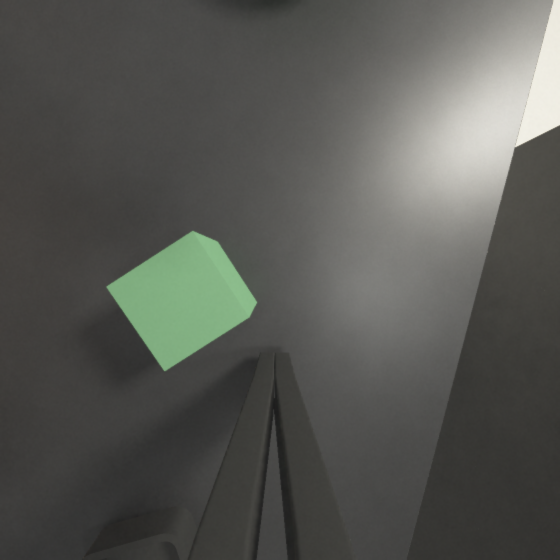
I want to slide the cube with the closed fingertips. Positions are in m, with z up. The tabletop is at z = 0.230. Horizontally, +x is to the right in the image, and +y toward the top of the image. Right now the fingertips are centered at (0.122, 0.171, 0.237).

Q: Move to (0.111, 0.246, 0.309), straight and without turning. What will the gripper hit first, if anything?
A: The cube

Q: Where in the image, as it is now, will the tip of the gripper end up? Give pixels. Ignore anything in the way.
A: (233, 222)

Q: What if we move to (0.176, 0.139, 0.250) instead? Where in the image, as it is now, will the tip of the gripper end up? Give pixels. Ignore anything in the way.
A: (371, 435)

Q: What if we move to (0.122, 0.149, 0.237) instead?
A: (274, 406)
